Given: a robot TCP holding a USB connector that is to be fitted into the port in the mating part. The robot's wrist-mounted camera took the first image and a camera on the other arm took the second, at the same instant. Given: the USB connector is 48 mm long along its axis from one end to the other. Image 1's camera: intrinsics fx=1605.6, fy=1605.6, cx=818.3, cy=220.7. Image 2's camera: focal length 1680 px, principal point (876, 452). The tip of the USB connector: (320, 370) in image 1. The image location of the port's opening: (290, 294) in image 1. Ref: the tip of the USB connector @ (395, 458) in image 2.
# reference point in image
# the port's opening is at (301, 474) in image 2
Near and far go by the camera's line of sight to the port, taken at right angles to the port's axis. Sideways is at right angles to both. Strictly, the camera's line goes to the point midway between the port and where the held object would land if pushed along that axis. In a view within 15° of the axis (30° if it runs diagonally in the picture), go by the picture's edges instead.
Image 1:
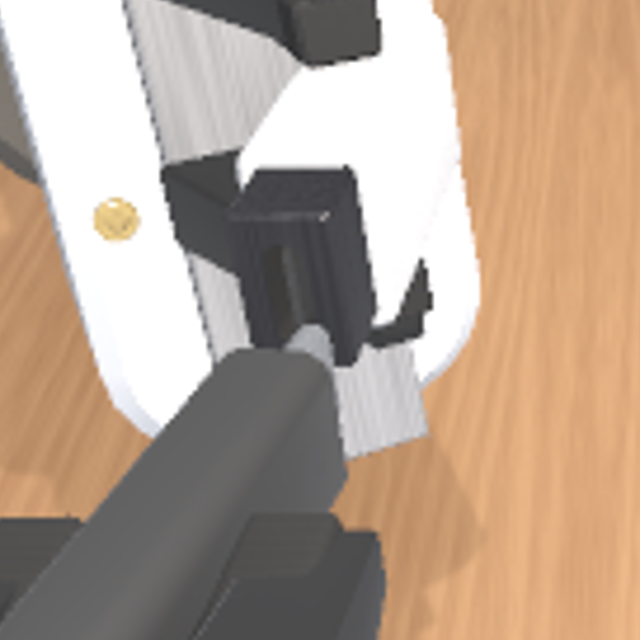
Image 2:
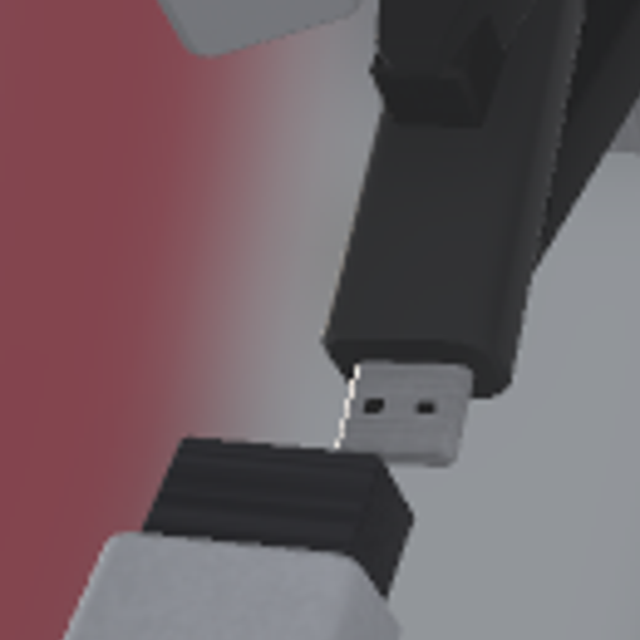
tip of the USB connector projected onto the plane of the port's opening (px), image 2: (381, 500)
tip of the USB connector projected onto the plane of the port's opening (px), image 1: (331, 346)
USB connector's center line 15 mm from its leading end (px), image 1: (241, 483)
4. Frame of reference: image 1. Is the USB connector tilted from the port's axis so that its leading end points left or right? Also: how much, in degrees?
6° right
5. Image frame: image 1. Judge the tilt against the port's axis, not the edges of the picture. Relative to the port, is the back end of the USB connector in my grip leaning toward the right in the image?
No
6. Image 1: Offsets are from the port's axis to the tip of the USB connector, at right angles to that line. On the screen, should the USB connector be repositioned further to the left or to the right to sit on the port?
It should be repositioned further to the left.
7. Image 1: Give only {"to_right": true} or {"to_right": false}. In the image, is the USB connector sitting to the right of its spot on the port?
{"to_right": true}
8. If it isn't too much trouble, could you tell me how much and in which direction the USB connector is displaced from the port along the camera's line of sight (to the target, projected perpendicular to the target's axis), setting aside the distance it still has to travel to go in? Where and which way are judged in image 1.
2.9 mm away from the camera
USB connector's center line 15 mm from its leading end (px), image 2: (437, 273)
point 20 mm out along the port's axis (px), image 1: (206, 455)
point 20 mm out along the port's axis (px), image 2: (391, 241)
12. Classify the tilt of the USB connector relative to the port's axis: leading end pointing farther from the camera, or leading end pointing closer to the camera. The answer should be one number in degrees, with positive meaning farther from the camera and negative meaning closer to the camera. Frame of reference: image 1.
+1
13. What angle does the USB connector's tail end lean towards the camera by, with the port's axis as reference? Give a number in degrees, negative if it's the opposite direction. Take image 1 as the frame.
+1
